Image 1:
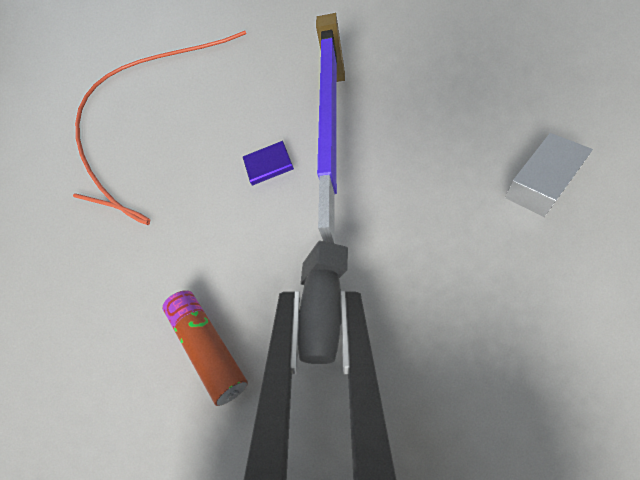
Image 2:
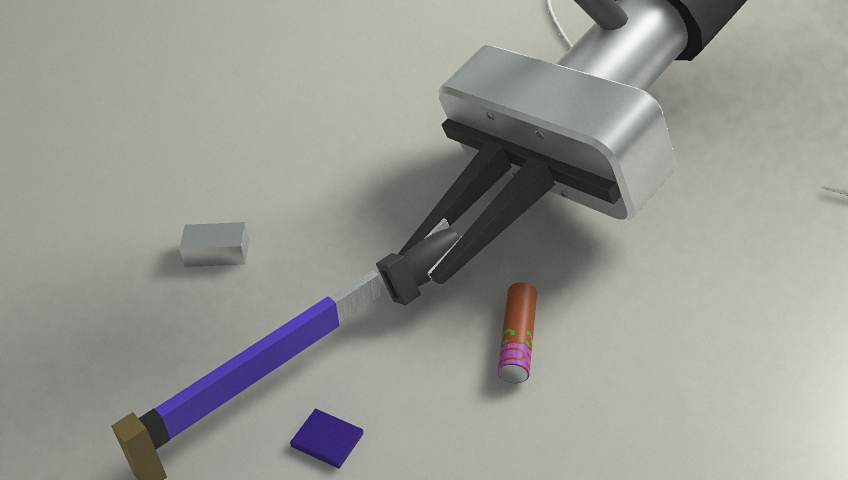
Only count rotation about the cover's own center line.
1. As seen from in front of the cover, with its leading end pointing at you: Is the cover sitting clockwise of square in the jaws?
No
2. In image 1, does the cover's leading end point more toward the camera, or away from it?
Away
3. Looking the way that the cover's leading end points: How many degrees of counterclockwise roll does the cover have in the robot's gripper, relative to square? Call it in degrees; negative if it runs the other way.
-19
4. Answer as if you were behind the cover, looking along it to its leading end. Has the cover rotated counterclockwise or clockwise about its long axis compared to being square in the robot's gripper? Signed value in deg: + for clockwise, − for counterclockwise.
19
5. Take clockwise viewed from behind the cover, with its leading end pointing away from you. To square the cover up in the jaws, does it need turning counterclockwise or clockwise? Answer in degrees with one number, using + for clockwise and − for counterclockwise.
-19
